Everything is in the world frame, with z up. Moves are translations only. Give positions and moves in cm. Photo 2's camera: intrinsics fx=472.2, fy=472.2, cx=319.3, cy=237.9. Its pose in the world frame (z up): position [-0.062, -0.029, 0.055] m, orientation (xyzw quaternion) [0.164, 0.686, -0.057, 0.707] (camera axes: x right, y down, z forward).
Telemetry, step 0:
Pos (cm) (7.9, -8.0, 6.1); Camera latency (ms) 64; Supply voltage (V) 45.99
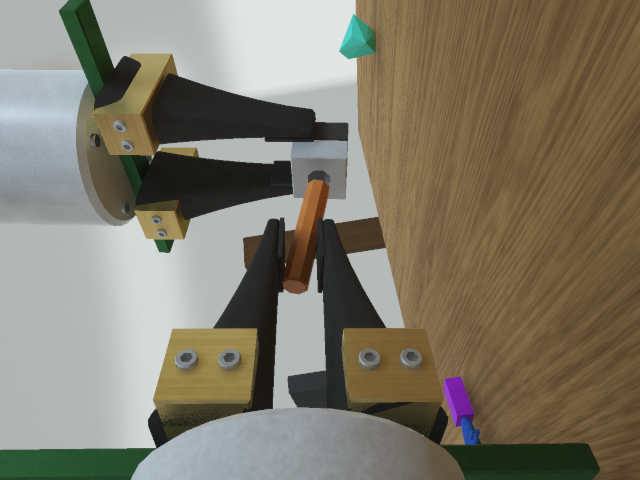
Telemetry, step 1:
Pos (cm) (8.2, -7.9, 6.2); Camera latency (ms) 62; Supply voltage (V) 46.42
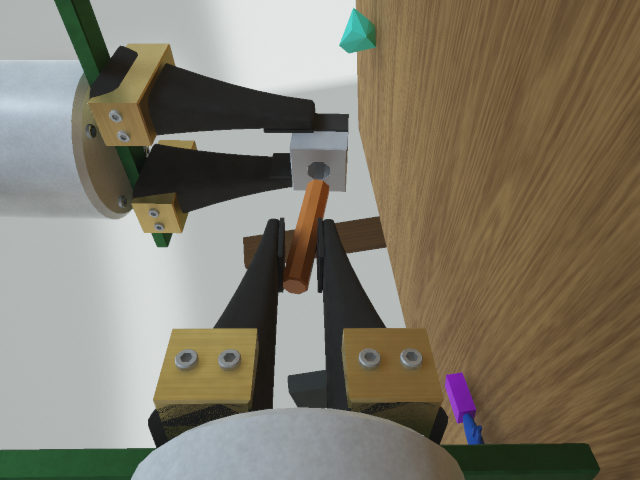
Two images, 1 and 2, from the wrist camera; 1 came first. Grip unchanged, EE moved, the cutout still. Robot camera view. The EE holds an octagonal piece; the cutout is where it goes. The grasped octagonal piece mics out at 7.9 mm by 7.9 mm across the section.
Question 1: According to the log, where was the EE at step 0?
(7.9, -8.0, 6.1)
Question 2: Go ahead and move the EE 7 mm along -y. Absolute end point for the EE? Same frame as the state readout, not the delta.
(8.2, -8.6, 6.2)
